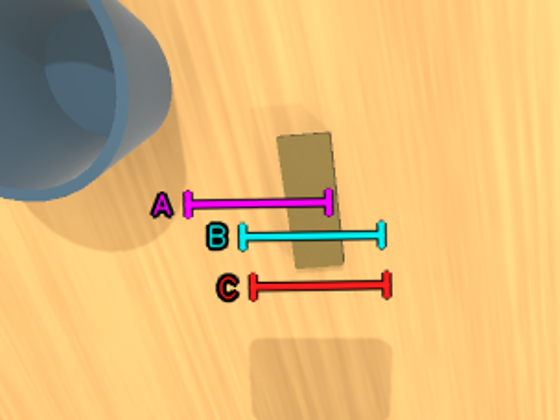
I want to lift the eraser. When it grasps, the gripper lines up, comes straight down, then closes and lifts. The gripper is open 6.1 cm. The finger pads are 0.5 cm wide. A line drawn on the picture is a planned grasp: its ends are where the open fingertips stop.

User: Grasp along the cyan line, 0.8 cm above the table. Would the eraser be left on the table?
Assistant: No.
